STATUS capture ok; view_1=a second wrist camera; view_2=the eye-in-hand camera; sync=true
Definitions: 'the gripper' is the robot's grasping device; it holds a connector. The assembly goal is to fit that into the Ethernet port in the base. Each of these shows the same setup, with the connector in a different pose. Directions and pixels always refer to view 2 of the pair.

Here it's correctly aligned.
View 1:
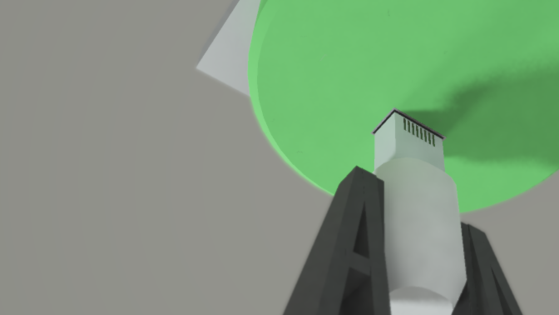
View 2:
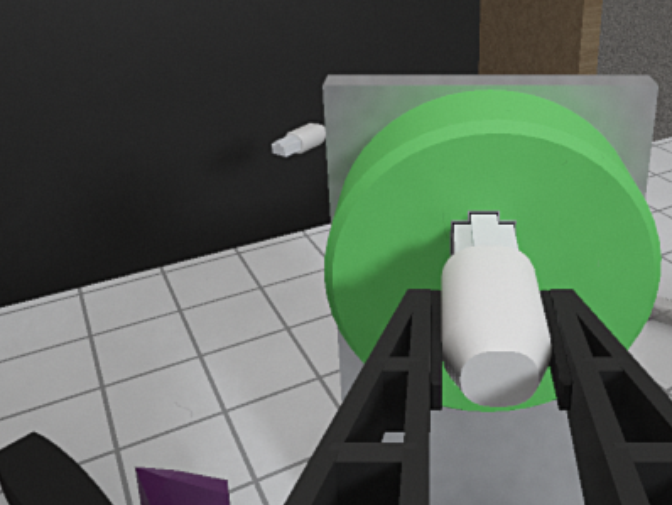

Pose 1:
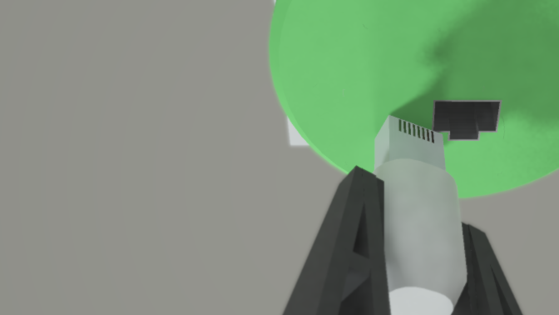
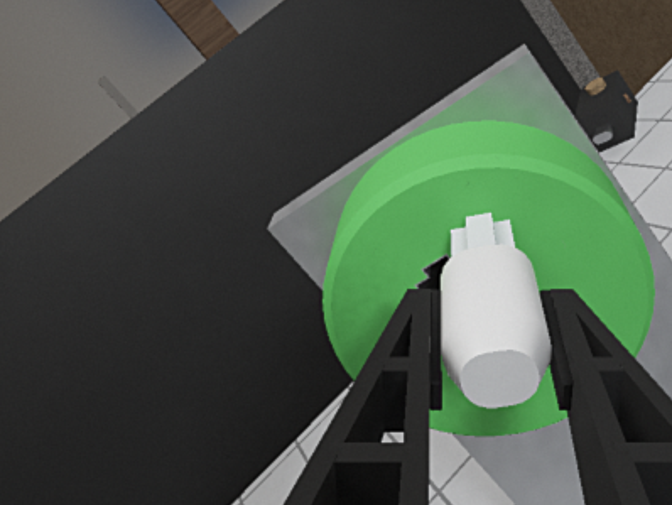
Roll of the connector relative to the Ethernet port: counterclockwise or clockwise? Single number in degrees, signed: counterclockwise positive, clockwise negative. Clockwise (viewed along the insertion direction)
-24.4

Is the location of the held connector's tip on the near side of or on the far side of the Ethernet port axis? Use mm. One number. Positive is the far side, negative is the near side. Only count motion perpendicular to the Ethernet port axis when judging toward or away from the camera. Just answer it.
-9.7

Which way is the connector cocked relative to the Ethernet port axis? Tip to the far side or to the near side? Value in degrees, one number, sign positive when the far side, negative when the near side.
0.0

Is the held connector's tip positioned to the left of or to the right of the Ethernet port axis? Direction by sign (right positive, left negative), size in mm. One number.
+6.9

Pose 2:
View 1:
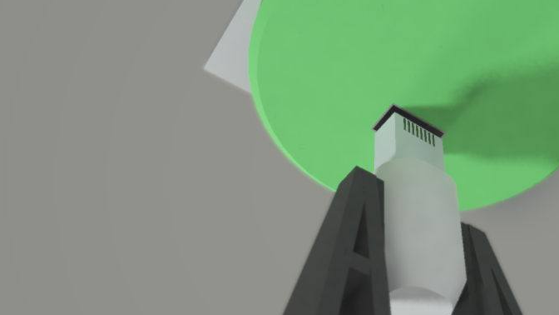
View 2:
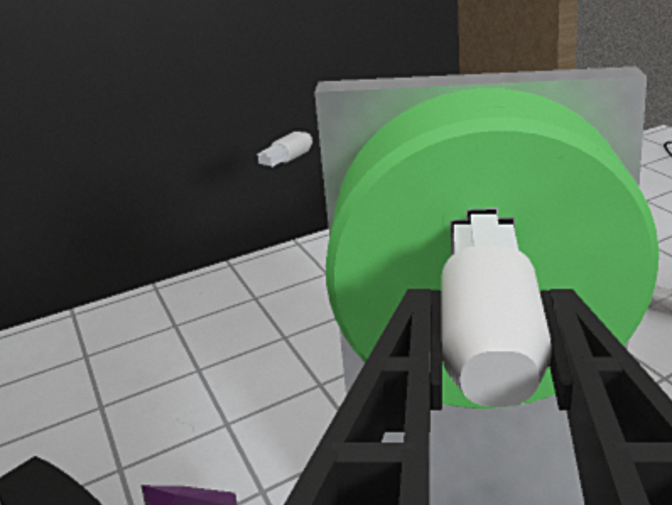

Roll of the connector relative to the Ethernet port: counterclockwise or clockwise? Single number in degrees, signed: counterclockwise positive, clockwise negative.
-2.2

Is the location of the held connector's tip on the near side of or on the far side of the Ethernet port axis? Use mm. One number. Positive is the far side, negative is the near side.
-0.1

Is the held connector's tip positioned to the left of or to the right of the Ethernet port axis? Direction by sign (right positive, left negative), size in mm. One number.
0.0

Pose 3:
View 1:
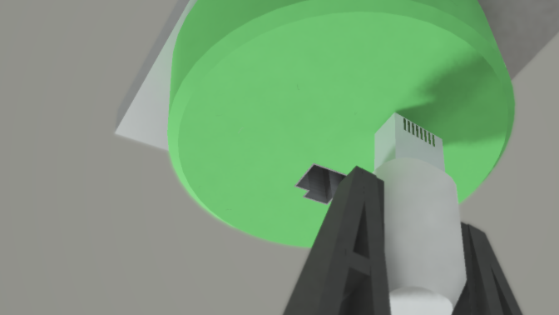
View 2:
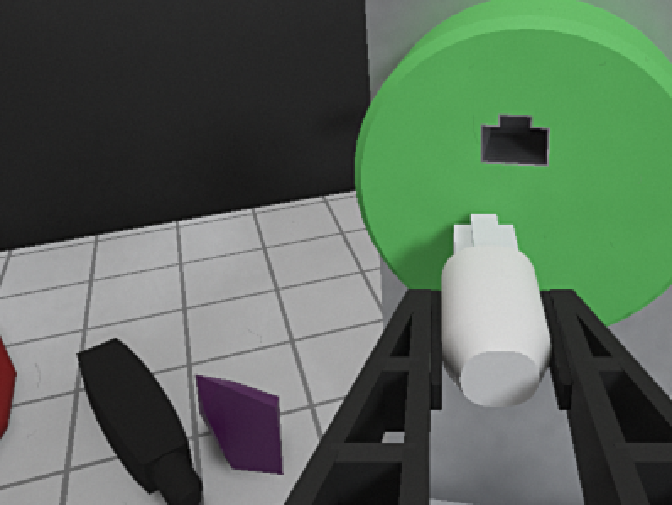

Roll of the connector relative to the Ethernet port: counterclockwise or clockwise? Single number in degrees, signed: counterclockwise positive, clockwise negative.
-1.0

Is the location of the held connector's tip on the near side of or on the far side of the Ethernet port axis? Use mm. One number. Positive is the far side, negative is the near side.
+20.5

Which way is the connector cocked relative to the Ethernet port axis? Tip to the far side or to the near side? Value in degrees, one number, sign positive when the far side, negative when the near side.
+2.4

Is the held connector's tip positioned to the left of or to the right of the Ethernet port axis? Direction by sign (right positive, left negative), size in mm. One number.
-2.1

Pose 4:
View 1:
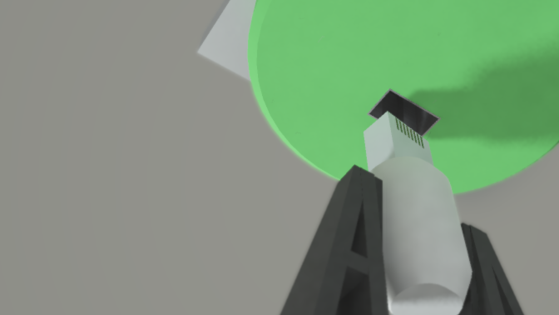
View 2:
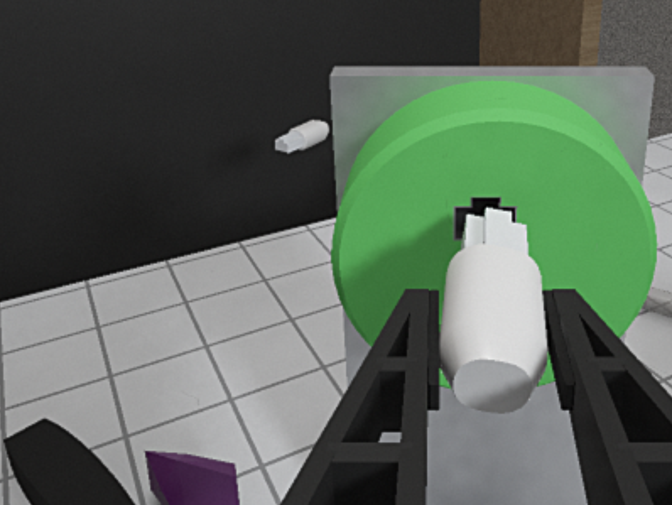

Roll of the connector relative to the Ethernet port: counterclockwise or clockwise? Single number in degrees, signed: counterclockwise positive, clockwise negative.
-9.3

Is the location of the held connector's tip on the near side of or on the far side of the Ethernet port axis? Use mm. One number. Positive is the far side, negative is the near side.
-0.9

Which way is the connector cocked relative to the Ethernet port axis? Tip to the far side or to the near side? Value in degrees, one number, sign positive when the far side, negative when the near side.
-3.1

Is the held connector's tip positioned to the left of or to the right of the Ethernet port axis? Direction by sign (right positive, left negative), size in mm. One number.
+1.4
